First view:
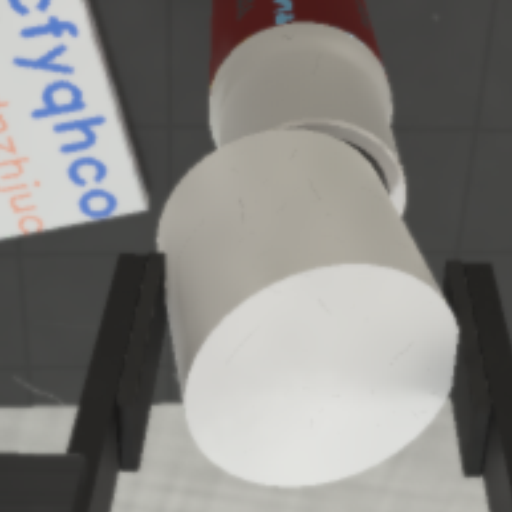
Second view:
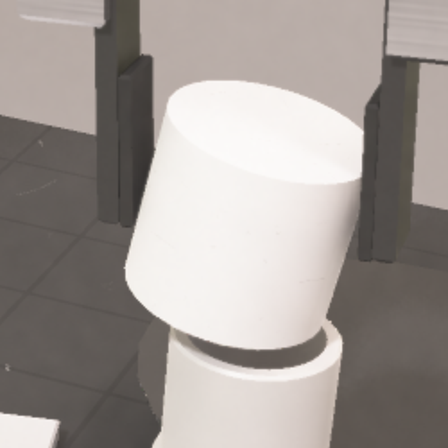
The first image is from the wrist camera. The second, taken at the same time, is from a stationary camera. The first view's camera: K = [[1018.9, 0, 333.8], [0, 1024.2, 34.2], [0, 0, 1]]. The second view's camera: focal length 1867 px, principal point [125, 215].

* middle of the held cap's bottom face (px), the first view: [274, 229]
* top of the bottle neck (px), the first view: [312, 202]
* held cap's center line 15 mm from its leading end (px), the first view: [299, 302]
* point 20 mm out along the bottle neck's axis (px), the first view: [325, 298]
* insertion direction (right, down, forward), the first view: [-0.09, -0.44, 0.89]
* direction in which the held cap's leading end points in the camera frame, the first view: [-0.26, -0.42, 0.87]
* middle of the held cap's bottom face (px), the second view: [224, 292]
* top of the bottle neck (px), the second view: [256, 333]
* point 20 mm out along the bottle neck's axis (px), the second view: [269, 216]
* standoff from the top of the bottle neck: 6 mm
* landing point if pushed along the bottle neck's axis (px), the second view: [221, 325]
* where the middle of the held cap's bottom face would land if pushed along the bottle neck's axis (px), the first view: [272, 204]
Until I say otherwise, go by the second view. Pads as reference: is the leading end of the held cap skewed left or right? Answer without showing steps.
left
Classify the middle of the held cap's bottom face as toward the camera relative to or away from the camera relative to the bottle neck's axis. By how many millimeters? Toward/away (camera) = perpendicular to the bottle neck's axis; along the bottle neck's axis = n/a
1 mm away
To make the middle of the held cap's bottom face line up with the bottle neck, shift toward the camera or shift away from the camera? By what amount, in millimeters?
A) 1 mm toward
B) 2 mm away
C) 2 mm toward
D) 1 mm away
A
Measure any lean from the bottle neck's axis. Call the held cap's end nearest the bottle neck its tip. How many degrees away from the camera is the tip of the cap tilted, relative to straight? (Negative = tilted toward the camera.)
2°
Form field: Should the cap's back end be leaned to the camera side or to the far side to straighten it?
The back end should be leaned 2° to the far side.
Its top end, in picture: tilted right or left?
right
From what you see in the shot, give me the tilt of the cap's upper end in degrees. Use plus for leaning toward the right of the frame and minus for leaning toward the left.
9°
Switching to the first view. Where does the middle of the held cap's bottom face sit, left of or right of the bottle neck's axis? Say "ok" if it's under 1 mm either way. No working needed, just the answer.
left
